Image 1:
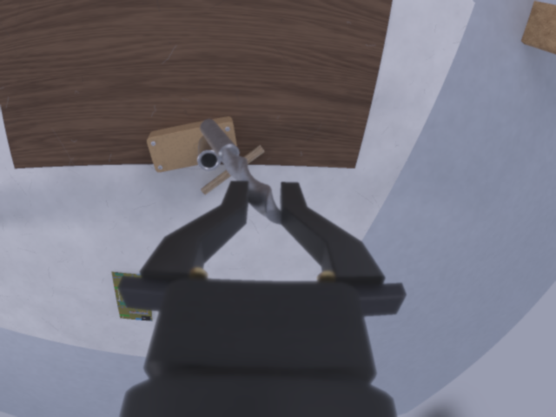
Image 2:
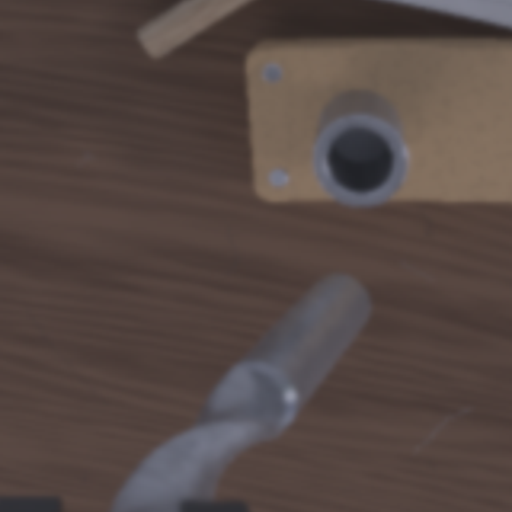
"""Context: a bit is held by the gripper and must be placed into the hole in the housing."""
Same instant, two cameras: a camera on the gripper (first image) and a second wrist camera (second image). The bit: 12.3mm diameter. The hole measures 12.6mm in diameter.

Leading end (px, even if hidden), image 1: (208, 126)
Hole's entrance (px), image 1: (209, 161)
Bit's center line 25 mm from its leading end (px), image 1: (217, 138)
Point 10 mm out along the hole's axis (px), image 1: (209, 167)
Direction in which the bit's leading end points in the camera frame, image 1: [-0.39, -0.53, 0.75]
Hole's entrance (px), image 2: (360, 161)
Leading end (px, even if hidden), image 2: (341, 302)
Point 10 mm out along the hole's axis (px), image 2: (360, 173)
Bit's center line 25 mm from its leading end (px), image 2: (305, 344)
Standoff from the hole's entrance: 1.3 mm
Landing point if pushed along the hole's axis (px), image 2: (341, 300)
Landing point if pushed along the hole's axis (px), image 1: (208, 126)
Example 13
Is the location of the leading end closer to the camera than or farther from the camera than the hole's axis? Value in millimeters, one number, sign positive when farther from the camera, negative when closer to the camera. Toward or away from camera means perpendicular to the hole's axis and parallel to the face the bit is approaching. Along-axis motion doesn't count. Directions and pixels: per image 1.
-28.0
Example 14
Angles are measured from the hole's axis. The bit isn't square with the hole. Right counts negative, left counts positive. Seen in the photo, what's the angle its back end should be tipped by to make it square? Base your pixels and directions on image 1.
14°
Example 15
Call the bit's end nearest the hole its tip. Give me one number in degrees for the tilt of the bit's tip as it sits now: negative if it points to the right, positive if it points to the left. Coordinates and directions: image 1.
+14°
